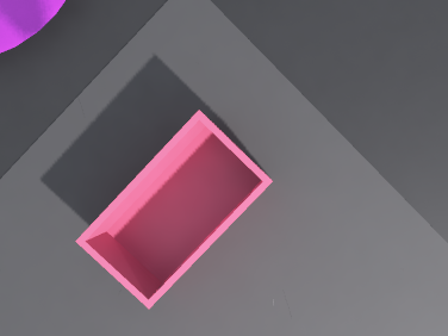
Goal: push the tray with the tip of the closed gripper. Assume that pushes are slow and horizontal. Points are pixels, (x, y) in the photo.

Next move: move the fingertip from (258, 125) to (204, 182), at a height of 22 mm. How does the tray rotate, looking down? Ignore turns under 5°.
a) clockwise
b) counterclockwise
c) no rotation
c
